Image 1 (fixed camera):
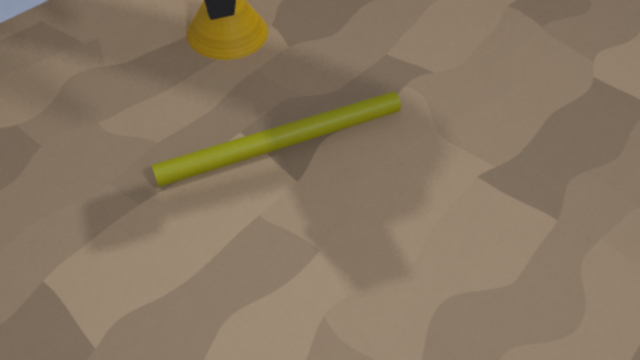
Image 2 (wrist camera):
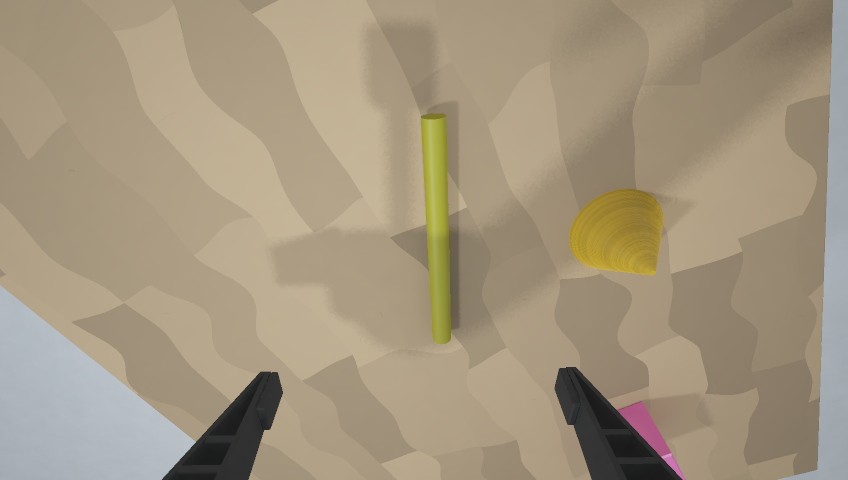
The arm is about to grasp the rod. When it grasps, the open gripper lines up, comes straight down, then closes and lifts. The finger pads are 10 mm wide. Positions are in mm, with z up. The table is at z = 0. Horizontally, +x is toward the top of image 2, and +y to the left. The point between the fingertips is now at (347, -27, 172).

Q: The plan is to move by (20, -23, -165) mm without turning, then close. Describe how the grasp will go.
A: It's held firmly, and lifts cleanly.
